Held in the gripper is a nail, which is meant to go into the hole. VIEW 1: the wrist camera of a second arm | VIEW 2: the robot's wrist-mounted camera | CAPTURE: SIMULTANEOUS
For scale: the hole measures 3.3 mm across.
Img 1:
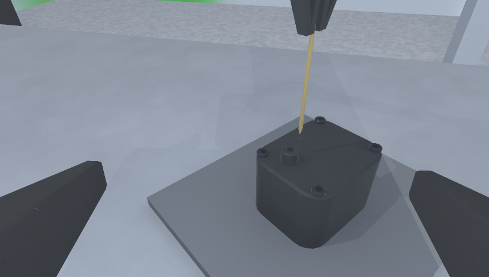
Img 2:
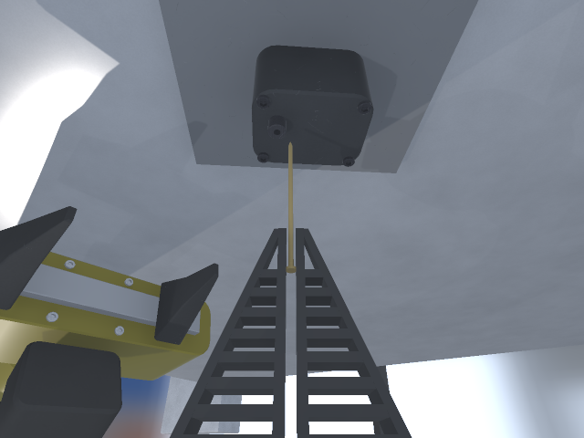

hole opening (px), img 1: (290, 149)
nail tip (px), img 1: (299, 133)
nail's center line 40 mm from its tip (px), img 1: (310, 52)
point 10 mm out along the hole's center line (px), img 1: (291, 132)
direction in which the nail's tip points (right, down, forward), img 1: [0.01, 0.81, 0.59]
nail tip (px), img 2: (290, 141)
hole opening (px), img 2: (277, 132)
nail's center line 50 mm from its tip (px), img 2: (290, 236)
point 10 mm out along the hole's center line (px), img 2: (276, 147)
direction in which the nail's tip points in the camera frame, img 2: [-0.01, -0.83, 0.56]
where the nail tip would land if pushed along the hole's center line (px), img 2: (290, 132)
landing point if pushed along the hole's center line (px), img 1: (298, 144)

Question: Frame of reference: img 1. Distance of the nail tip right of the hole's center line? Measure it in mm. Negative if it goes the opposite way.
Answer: 3.7

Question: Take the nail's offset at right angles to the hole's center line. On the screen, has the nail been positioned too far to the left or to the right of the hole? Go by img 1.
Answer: It has been positioned too far to the right.

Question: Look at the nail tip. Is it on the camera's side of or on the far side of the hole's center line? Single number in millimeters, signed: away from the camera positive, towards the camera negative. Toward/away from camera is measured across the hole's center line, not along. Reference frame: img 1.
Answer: 5.0

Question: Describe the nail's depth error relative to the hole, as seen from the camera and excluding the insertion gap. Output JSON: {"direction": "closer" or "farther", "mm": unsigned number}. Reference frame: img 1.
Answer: {"direction": "farther", "mm": 5.0}

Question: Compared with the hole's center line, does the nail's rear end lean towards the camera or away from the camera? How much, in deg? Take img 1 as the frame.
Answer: 0°

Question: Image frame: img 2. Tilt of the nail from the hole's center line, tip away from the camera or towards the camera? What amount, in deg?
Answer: 0°
